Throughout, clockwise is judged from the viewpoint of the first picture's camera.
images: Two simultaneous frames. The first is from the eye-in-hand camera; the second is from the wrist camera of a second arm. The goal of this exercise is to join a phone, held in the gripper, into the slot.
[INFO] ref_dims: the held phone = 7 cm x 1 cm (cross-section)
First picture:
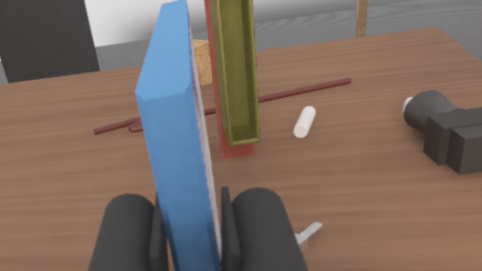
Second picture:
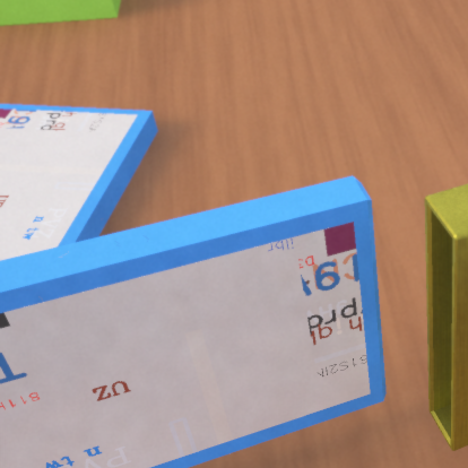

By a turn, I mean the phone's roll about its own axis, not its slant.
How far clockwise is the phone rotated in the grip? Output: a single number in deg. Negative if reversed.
-7
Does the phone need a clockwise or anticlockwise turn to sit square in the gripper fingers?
clockwise
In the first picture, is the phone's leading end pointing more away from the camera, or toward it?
away
